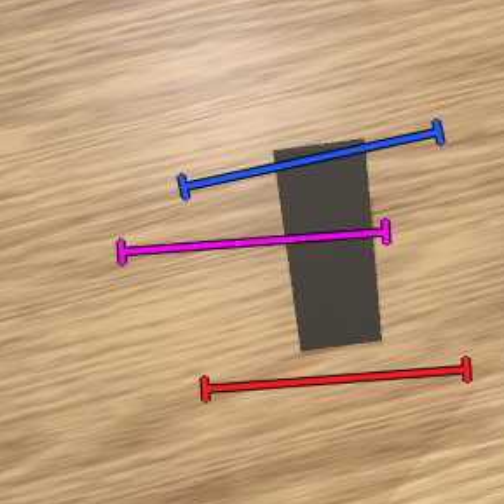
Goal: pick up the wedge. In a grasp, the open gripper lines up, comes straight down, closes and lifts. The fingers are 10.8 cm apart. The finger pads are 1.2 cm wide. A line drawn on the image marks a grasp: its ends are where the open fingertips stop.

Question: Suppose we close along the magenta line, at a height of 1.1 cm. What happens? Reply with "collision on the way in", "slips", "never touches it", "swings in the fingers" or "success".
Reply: success
